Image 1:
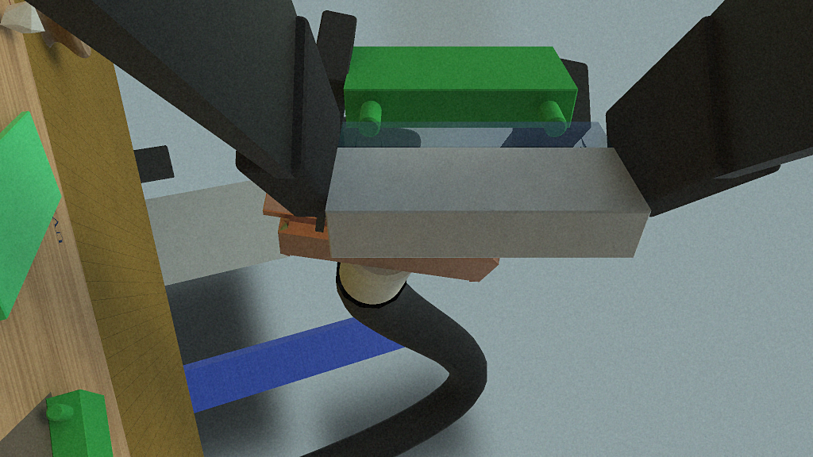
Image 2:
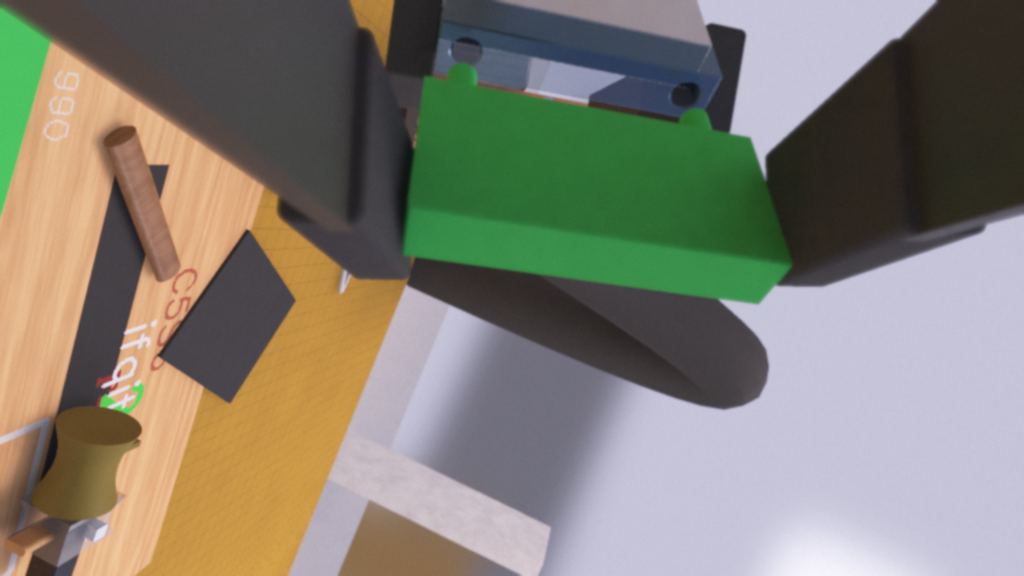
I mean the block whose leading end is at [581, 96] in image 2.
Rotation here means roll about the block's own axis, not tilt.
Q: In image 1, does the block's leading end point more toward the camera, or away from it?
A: Toward
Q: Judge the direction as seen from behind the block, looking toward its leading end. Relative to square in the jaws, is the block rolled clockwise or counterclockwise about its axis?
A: Clockwise
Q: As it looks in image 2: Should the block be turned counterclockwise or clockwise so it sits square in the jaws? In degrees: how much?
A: Counterclockwise, 12°
